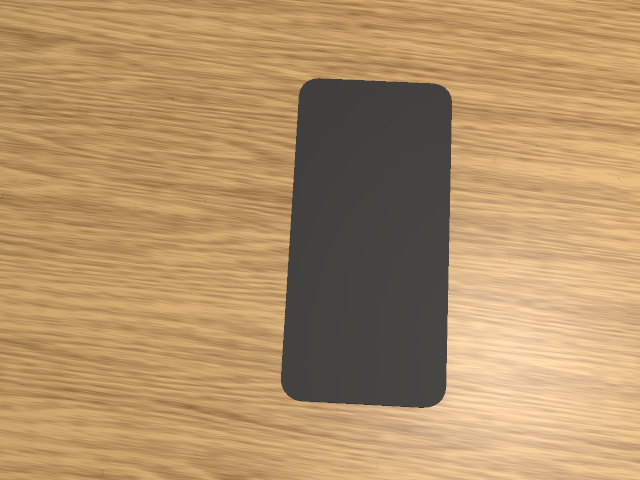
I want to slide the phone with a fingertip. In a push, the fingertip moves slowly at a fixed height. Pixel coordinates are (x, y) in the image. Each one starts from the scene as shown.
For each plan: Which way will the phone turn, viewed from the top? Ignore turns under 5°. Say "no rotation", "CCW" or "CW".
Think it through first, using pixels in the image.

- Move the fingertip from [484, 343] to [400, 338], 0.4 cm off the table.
Center of mass: [369, 237]
Looking along the push, its line passes 4.6 cm left of the center of mass.
Pushing on the left turns it clockwise.
Answer: CW

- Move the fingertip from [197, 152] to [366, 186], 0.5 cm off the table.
Center of mass: [369, 237]
Looking along the push, its line passes 2.4 cm left of the center of mass.
Pushing on the left turns it clockwise.
Answer: CW

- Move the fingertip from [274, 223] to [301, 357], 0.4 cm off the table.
Center of mass: [369, 237]
Looking along the push, its line passes 4.2 cm right of the center of mass.
Pushing on the right turns it counterclockwise.
Answer: CCW

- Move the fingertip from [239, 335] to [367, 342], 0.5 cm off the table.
Center of mass: [369, 237]
Looking along the push, its line passes 4.9 cm right of the center of mass.
Pushing on the right turns it counterclockwise.
Answer: CCW

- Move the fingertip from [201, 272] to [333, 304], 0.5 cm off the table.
Center of mass: [369, 237]
Looking along the push, its line passes 3.5 cm right of the center of mass.
Pushing on the right turns it counterclockwise.
Answer: CCW
